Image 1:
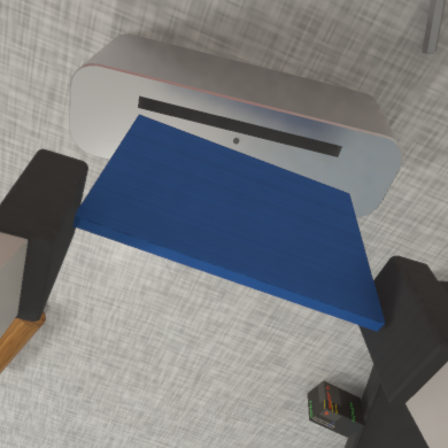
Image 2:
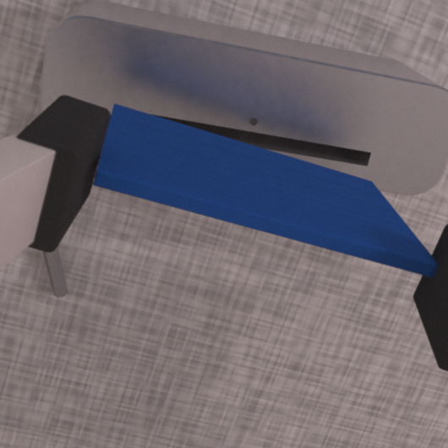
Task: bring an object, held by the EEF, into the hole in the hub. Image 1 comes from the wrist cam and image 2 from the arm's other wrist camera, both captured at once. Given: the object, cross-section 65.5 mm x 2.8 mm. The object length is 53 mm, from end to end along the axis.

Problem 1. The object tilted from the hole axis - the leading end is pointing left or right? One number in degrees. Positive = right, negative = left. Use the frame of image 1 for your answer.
0

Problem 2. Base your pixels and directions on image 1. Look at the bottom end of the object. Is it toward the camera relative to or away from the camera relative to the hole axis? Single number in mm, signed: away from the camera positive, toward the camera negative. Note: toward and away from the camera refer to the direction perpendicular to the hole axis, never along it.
2.1

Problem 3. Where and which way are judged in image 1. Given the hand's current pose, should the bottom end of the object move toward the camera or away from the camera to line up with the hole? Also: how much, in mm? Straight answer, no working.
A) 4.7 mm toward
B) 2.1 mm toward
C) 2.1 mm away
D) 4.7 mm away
B

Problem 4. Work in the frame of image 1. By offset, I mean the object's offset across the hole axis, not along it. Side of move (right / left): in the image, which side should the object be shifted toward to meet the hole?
Left

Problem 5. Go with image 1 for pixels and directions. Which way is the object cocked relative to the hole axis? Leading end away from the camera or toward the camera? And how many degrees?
0°

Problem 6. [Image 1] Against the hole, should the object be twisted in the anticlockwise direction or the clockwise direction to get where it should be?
anticlockwise
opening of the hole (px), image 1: (239,127)
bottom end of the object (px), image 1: (245,158)
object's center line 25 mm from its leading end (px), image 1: (240,202)
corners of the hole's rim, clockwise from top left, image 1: (139,95), (342,146), (337,157), (137,107)
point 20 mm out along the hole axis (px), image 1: (236,154)
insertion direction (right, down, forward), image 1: [0.13, -0.60, 0.79]
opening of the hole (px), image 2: (250,139)
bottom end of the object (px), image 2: (247,149)
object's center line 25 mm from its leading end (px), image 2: (258,180)
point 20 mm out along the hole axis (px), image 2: (258,160)
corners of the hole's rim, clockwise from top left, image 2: (123,109), (371,152), (367,166), (121,124)
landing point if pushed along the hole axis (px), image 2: (240,131)
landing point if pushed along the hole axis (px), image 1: (247,134)

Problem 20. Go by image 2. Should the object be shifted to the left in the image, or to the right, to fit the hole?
It should be shifted to the right.

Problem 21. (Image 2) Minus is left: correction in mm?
1.7 mm
